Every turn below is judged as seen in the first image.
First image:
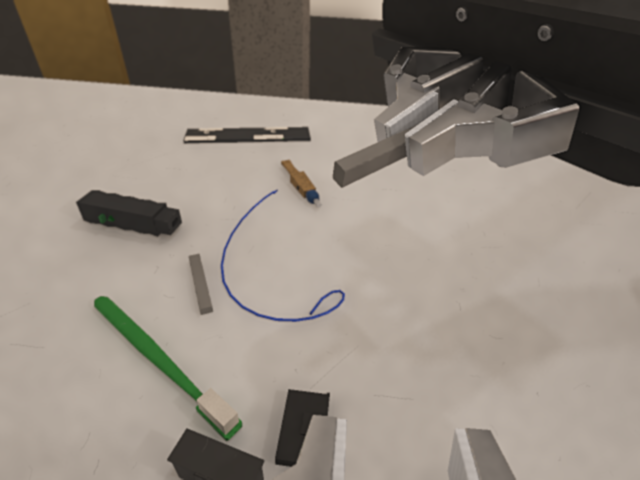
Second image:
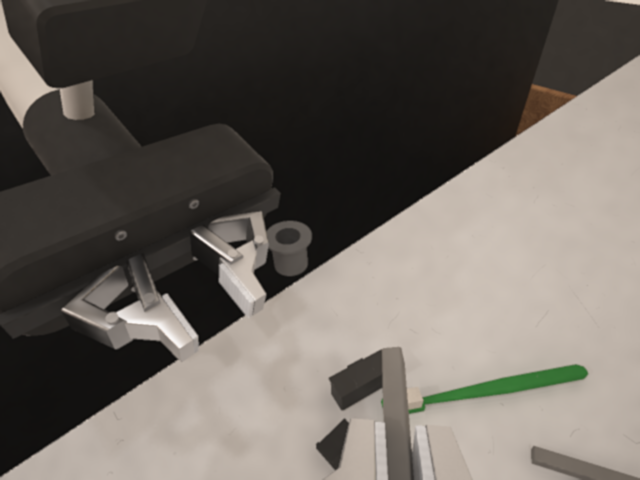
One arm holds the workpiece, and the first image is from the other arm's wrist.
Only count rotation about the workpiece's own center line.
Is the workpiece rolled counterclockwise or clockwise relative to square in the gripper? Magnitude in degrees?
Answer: 14 degrees clockwise
